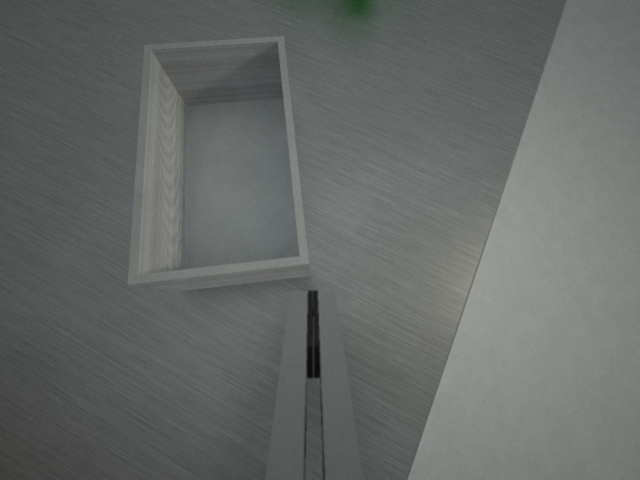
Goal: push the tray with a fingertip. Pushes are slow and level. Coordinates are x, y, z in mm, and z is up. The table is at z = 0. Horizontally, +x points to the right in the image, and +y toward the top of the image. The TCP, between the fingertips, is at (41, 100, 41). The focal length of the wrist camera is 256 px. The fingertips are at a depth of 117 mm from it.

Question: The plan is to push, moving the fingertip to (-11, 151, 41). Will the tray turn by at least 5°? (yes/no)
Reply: yes

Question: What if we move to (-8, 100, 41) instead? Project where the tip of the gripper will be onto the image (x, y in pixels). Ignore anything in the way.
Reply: (203, 304)

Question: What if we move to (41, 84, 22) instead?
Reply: (312, 335)

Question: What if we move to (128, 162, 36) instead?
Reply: (472, 187)

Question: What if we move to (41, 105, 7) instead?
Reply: (313, 295)
